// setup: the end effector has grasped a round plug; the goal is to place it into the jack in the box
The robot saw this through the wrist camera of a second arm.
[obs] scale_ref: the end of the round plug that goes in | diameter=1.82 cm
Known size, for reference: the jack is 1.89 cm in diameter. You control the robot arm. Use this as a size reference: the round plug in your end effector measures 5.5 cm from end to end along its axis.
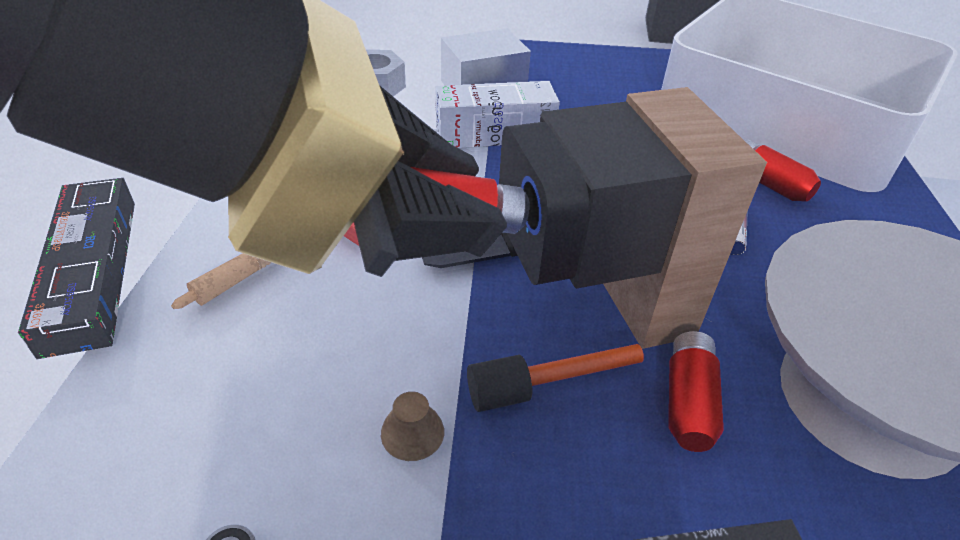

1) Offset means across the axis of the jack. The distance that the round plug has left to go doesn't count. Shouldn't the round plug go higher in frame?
Yes

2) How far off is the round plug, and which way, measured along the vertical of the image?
1.8 mm toward the bottom

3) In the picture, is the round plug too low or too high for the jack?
It's too low in the picture.

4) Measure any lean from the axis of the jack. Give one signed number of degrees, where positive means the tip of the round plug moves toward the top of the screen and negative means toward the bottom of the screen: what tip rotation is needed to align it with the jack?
16

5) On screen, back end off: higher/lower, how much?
Higher, 16°

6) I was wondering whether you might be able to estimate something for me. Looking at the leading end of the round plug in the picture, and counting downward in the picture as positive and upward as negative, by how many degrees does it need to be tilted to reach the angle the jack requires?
-16°
